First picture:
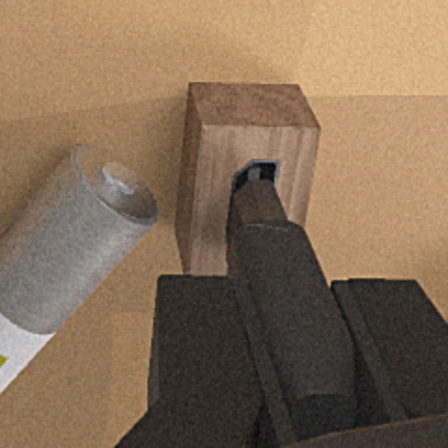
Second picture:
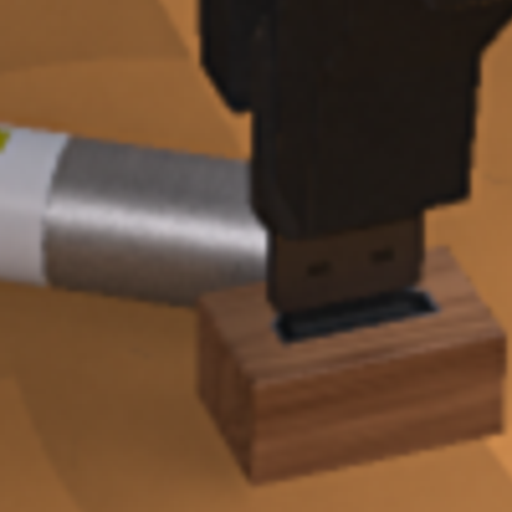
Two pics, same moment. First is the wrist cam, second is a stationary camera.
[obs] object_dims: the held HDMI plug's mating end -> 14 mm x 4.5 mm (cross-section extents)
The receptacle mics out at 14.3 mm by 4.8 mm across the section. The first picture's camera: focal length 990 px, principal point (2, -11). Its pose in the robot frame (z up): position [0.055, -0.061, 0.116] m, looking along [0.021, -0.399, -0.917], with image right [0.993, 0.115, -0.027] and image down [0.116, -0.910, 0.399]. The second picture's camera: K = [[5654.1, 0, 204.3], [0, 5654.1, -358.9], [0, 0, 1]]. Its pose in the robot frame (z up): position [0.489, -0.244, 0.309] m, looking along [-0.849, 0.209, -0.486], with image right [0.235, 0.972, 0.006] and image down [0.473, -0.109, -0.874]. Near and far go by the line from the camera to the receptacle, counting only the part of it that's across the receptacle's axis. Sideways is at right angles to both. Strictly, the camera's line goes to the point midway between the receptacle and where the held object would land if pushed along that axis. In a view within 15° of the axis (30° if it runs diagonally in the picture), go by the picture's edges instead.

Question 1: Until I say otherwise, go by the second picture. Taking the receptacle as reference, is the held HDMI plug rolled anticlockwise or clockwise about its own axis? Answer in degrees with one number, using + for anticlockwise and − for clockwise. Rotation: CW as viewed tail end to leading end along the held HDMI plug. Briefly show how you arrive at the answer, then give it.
Across its leading end, its midline runs from (267, 302) to (413, 272)
Matched to the receptacle, that would run from (267, 302) to (413, 272)
So it's rolled about 0°
Final answer: 0
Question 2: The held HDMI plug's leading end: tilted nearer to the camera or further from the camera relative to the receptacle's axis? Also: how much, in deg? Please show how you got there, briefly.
If it were straight, the held HDMI plug would be seen about 54° from end-on
It's seen about 54° from end-on
Its tail end leans 54 - 54 = 0°
Final answer: 0°
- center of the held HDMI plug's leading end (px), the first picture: (247, 225)
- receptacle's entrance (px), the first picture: (251, 209)
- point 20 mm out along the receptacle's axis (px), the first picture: (288, 321)
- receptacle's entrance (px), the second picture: (351, 311)
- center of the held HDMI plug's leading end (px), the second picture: (340, 287)
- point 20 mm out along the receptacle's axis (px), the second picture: (356, 125)
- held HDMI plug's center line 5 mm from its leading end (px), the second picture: (341, 241)
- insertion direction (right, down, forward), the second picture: [-0.01, 0.87, 0.49]
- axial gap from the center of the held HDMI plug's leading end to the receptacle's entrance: 2.2 mm
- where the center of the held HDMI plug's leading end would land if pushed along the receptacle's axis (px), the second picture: (340, 307)
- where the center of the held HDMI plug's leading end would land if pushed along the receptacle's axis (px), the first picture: (243, 214)
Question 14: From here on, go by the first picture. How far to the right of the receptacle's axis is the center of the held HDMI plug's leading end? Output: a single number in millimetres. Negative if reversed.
-1.1
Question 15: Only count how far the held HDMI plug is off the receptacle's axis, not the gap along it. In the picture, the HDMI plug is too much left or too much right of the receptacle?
Too much left
